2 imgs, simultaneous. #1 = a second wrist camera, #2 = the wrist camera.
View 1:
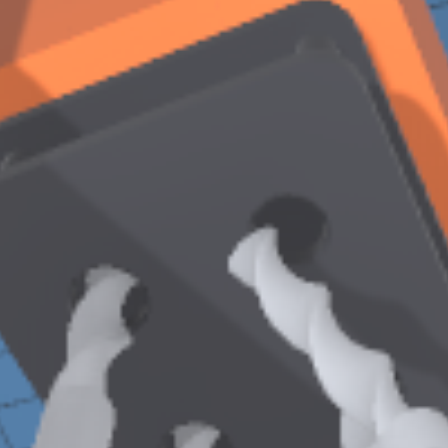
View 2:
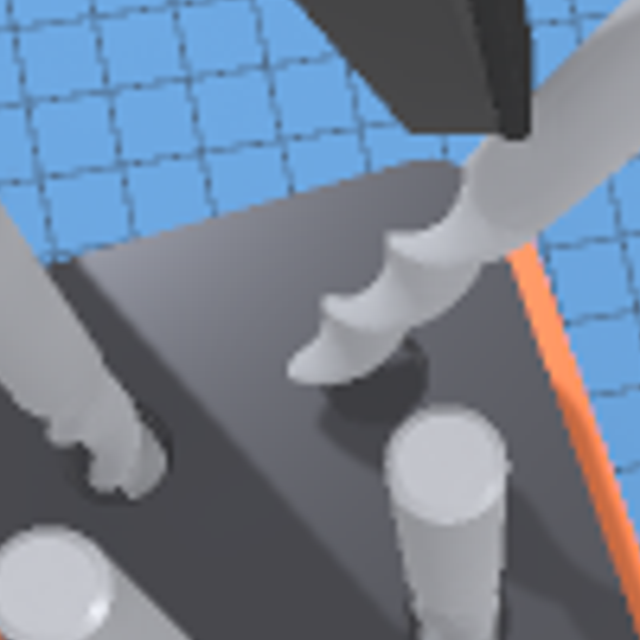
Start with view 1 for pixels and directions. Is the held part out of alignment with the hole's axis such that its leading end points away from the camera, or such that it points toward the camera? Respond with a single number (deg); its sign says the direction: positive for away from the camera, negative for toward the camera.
3.0
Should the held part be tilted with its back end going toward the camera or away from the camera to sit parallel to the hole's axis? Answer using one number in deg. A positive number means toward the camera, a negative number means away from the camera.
-3.0
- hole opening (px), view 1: [289, 232]
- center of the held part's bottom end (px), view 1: [251, 249]
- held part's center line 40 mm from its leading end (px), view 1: [390, 413]
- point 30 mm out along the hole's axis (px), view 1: [286, 358]
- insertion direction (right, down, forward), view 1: [-0.13, -0.53, 0.84]
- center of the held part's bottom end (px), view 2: [322, 358]
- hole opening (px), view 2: [374, 374]
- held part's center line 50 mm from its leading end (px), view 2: [542, 160]
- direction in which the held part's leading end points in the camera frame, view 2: [-0.45, 0.15, 0.88]
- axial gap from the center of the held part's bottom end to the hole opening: 4.3 mm
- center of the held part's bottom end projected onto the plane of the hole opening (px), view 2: [326, 371]
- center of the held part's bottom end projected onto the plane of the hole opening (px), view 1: [253, 233]
